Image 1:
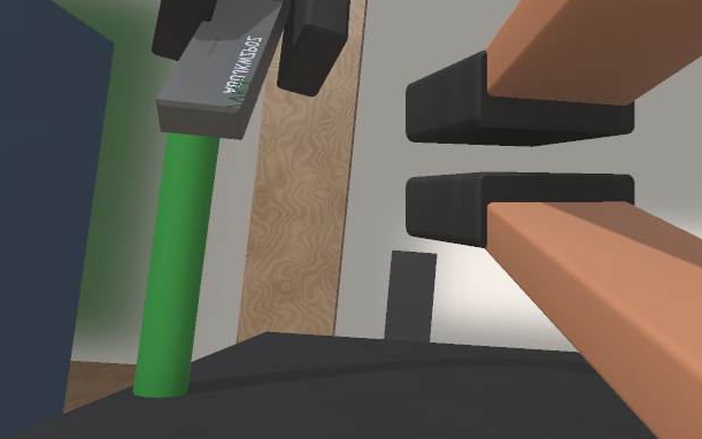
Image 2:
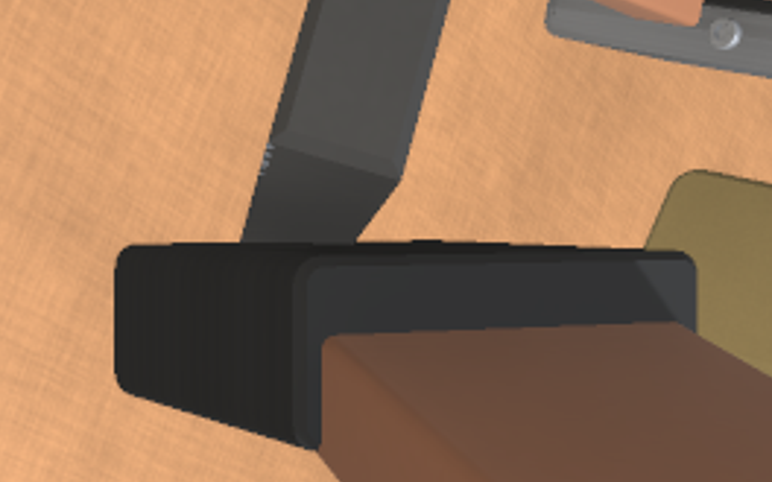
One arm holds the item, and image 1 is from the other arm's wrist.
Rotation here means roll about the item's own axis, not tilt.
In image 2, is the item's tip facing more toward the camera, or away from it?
Away
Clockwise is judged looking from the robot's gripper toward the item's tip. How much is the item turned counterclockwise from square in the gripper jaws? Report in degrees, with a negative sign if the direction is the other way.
-16
